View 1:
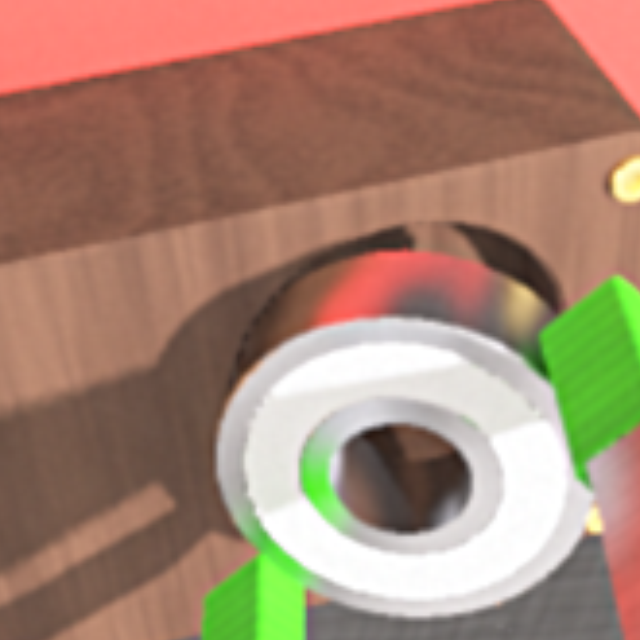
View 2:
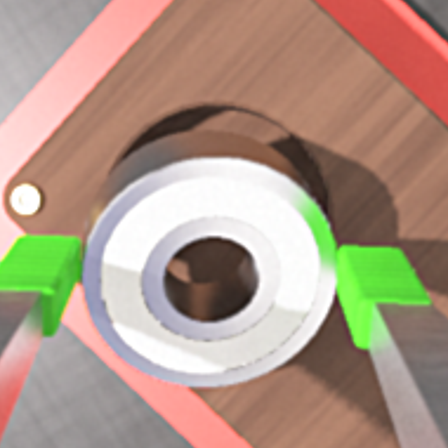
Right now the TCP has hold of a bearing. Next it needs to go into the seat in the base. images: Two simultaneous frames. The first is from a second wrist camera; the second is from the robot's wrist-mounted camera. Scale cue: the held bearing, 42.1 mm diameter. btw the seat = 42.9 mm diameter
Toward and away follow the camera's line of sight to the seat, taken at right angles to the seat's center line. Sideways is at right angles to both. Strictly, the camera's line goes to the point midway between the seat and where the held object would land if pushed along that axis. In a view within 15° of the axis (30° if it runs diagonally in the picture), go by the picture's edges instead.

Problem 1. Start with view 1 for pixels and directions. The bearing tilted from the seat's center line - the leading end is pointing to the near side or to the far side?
far side

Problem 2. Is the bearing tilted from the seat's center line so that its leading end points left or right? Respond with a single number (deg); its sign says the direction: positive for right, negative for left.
+19

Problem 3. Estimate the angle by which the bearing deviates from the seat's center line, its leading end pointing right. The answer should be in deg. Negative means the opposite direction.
+19

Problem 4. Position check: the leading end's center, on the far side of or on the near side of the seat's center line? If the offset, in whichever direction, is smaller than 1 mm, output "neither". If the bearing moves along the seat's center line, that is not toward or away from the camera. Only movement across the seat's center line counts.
near side

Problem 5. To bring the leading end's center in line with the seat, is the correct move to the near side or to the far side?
far side

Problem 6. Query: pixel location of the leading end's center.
(413,406)

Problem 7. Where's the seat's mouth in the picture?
(402,368)

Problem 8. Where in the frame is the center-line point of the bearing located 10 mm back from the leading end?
(404,458)

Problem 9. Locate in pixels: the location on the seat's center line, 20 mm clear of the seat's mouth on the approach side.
(453,478)

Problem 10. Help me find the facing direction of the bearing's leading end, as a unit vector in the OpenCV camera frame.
[0.14, -0.59, 0.80]

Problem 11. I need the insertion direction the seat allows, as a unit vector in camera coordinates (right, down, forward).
[-0.26, -0.65, 0.71]

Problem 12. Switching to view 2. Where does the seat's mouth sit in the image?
(215,219)

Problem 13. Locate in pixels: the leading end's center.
(203,243)

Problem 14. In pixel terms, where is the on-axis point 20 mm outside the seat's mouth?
(204,224)

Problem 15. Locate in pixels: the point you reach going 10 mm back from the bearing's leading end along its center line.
(209,269)

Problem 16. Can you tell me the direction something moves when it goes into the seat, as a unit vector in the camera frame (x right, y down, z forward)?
[0.07, -0.07, 1.00]

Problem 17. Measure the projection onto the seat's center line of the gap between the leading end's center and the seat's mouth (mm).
11

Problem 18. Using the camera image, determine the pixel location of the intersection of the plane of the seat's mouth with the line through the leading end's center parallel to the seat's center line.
(209,239)

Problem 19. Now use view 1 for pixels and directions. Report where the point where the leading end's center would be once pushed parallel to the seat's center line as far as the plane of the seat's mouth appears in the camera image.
(387,350)

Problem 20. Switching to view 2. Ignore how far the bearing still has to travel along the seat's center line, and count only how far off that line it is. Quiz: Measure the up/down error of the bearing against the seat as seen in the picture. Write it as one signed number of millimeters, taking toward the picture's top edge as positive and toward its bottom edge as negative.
-4 mm

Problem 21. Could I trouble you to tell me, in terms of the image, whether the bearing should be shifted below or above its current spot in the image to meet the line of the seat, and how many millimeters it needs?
Above, 4 mm
